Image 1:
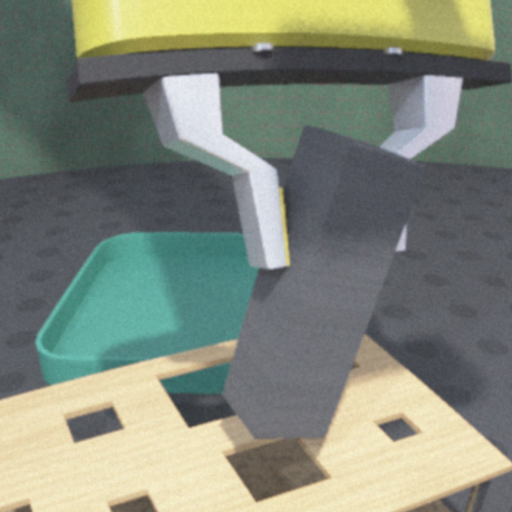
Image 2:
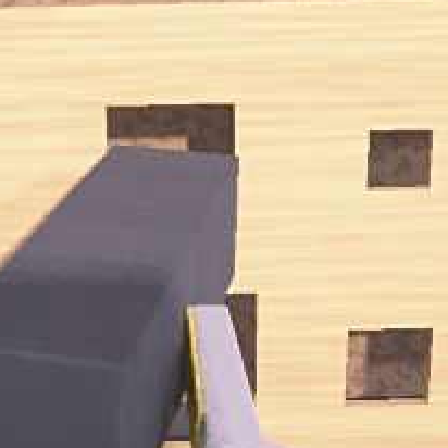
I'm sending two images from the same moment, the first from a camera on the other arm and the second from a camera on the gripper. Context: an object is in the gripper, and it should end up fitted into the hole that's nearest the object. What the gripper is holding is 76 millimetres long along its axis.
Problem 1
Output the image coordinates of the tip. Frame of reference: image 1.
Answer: (272, 417)

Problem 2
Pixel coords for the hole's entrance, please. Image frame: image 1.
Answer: (275, 464)

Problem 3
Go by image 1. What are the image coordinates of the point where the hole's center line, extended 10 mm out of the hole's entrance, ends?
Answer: (276, 436)

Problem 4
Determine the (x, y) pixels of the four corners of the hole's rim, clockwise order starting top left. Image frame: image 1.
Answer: (220, 451), (293, 430), (332, 477), (256, 503)

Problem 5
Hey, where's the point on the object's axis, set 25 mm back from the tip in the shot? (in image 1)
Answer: (299, 335)

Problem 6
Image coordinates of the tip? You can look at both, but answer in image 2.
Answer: (175, 208)

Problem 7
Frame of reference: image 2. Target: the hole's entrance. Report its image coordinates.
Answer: (170, 166)

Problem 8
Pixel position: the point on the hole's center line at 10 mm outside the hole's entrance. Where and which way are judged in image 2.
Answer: (174, 183)

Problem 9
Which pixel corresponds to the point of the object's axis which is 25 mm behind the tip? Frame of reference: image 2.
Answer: (140, 264)

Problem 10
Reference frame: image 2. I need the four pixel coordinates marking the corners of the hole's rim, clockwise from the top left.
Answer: (105, 105), (235, 102), (233, 224), (108, 227)

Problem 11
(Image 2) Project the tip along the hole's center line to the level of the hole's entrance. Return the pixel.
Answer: (169, 183)

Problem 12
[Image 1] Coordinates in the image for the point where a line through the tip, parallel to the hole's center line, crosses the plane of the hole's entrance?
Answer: (271, 457)

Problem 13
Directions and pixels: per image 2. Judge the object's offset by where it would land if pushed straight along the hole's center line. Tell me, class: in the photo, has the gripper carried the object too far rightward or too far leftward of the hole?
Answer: It has carried it too far leftward.

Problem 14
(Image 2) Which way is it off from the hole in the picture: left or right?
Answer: Left

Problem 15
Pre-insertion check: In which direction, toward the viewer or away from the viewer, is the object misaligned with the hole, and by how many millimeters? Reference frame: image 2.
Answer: Away from the viewer, 3.2 mm

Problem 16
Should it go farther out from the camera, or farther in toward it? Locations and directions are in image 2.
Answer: Farther in toward the camera, 3.2 mm.

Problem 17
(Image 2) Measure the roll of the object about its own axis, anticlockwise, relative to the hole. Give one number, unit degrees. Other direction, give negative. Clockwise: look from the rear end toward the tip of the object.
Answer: -1

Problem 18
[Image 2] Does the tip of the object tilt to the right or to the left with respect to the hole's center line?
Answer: right
